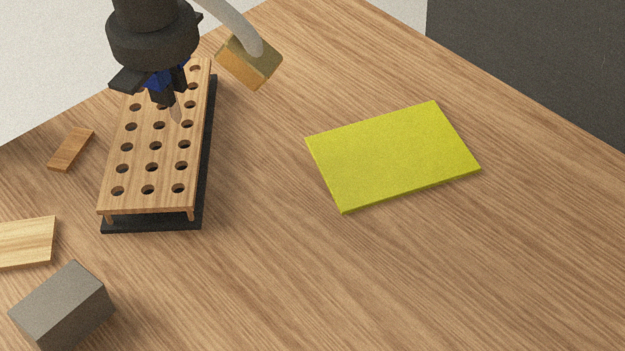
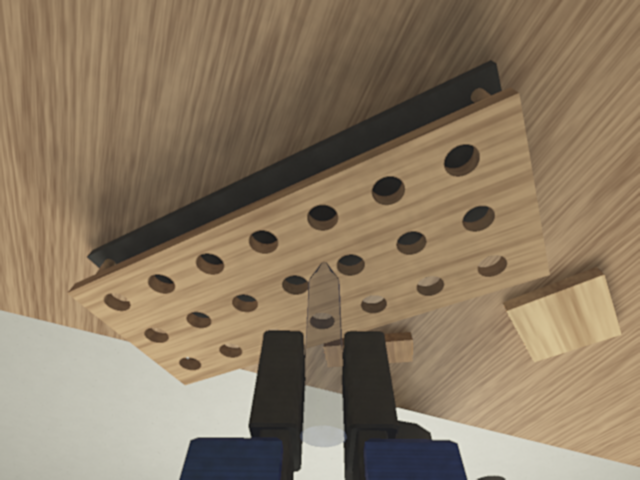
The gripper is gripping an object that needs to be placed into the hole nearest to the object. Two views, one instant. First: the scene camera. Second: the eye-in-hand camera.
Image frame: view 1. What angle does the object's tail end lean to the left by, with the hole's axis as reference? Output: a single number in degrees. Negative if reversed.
0.0
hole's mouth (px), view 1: (184, 144)
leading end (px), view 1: (178, 123)
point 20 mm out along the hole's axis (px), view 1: (180, 128)
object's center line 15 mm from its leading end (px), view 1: (175, 110)
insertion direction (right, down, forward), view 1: [0.06, 0.67, 0.74]
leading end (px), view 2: (324, 264)
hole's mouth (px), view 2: (322, 218)
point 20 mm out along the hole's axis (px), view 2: (322, 250)
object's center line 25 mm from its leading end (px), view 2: (323, 326)
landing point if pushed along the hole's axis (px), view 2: (324, 217)
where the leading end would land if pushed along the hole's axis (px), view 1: (184, 144)
